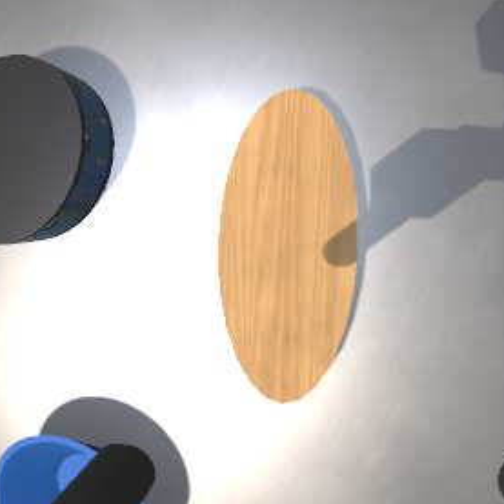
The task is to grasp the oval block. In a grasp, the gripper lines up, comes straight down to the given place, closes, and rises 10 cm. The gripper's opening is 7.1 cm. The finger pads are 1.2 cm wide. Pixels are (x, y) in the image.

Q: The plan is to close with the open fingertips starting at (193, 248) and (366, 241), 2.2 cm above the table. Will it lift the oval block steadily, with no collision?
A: No
